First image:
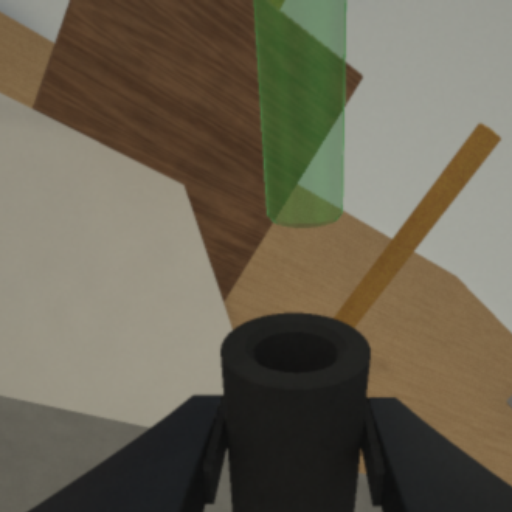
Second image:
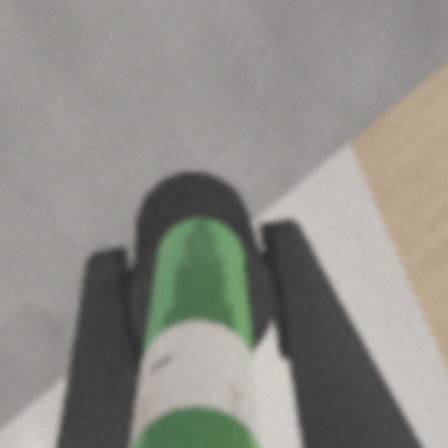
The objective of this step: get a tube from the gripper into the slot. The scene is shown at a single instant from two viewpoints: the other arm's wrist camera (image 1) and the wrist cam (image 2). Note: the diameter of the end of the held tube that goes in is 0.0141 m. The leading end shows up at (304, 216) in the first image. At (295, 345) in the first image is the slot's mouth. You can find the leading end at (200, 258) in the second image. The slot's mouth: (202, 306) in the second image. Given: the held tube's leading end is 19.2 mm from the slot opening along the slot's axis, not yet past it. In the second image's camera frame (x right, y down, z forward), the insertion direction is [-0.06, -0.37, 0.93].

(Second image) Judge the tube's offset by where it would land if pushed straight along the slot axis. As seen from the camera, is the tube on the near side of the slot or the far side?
near

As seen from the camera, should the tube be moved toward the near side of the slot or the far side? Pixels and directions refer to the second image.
far

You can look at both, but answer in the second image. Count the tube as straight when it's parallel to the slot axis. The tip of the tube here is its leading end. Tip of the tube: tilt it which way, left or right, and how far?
2.6° to the left

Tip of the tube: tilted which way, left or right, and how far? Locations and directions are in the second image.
2.6° to the right

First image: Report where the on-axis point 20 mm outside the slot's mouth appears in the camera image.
(297, 238)

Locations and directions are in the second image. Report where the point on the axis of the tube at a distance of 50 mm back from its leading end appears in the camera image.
(198, 370)

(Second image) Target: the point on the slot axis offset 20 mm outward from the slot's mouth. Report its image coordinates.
(207, 341)

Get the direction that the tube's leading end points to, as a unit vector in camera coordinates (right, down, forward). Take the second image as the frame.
[-0.02, -0.39, 0.92]

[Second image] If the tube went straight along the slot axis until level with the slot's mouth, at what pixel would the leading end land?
(197, 230)

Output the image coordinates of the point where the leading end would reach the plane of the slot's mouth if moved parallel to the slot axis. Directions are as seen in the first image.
(302, 310)
